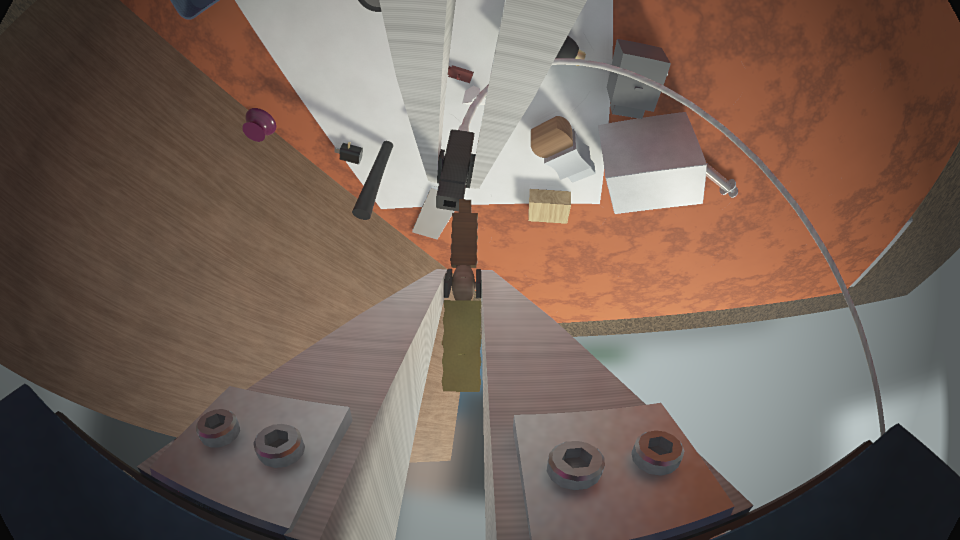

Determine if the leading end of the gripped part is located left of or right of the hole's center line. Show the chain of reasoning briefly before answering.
Tip at [465, 201], hole at [449, 203]
Gap along the axis ≈ 0.6 mm
Pushed straight in, it lands at [465, 200]
Its miss has a component of 15.4 px right
Scale that way ≈ 2.45 px/mm
Offset = 15.4 / 2.45 = 6.3 mm
So: Right
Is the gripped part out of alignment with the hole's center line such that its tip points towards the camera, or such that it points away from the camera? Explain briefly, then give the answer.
If it were straight, the gripped part would be seen about 61° from end-on
It's seen about 65° from end-on
Its rear end leans 65 - 61 = 4° away from the camera, so its tip points towards the camera
So: Towards
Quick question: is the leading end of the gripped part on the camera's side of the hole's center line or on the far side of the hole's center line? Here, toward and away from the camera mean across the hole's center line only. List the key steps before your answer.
Tip at [465, 201], hole at [449, 203]
Gap along the axis ≈ 0.6 mm
Pushed straight in, it lands at [465, 200]
Its miss has a component of 6.1 px towards the camera
Scale that way ≈ 1.19 px/mm
Offset = 6.1 / 1.19 = 5.1 mm
So: Camera's side
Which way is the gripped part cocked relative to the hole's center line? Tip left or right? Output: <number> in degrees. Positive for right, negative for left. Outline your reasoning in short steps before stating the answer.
Tip at [465, 201]
50 mm back along its center line: [462, 328]
If it were straight, that would be at [447, 326]
The difference has a component of 16.2 px right
At about 2.79 px/mm, that's 16.2 / 2.79 = 5.8 mm
Its rear end leans asin(5.8 / 50) = 7° that way, so its tip points left
So: -7
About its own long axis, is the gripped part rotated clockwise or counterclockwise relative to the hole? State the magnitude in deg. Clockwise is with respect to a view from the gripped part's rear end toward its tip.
Can't tell exactly from this view: somewhere between 14° clockwise and 26° counterclockwise. A closer look or another angle would help.
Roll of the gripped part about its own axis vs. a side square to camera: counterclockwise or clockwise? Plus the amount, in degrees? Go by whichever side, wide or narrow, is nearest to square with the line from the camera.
Hard to tell from this view: somewhere between 16° clockwise and 23° counterclockwise. I'd look again from closer, or from another side.
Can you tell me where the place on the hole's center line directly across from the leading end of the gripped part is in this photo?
[449, 205]
